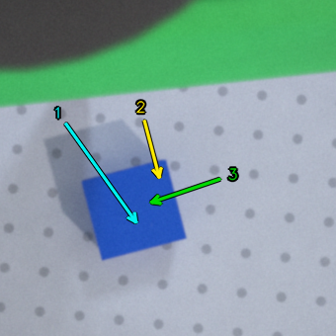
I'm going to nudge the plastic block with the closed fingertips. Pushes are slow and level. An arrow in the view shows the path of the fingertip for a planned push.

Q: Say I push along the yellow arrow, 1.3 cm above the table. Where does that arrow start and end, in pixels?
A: From (144, 121) to (159, 176)

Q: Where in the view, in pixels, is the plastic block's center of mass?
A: (132, 207)

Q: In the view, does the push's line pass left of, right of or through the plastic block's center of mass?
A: Right of it

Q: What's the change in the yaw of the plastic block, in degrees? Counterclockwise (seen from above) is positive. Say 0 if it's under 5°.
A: -19
